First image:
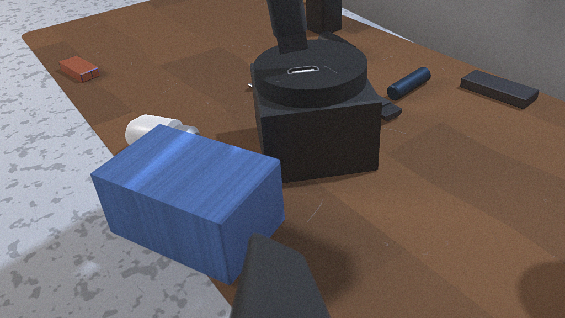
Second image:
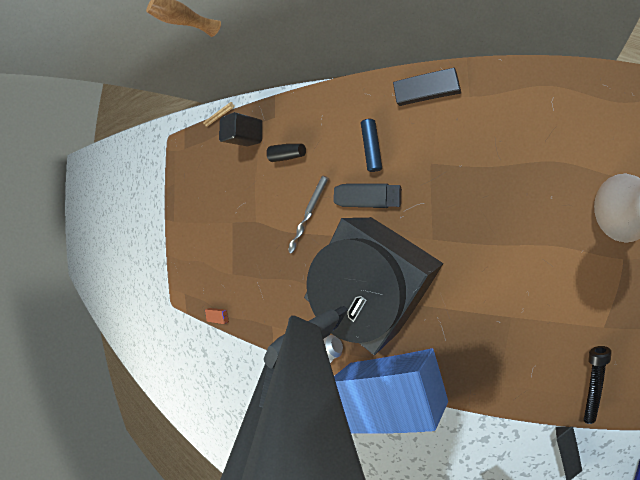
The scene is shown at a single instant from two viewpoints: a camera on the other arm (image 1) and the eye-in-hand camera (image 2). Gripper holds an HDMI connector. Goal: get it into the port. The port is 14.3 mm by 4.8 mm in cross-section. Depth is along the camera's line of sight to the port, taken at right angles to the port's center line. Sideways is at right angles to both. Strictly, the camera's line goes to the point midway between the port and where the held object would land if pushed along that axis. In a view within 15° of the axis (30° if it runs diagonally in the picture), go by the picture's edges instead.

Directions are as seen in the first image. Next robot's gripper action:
Tilt the HDMI connector's back end 6° to the right, pivoting on its tip. Turn it 3° anticlockwise, as seen from its back end. Move the HDMI connector 0.0041 m to the right and 0.0019 m nearer to the camera. Then push it straight in.
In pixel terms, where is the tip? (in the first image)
(293, 50)
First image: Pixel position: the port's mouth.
(302, 69)
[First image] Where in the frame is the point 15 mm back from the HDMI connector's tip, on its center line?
(288, 20)
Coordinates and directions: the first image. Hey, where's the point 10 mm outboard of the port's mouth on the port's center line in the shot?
(302, 50)
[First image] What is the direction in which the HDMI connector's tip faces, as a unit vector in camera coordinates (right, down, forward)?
[0.17, 0.80, 0.58]
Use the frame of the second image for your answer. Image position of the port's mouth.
(355, 308)
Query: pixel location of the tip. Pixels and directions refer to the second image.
(340, 315)
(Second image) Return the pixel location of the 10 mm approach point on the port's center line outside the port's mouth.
(346, 313)
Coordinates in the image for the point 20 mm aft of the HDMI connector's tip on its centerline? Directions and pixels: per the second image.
(315, 330)
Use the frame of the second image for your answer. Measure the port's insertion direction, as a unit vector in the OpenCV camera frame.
[0.56, -0.09, 0.82]
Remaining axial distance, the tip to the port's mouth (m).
0.0097 m
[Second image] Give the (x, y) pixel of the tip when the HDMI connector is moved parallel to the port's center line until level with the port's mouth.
(349, 310)
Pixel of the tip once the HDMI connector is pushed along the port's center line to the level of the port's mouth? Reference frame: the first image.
(294, 68)
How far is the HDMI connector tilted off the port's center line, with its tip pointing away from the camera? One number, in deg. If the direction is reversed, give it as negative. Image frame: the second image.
-6
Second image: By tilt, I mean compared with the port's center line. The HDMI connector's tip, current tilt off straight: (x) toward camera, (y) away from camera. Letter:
x
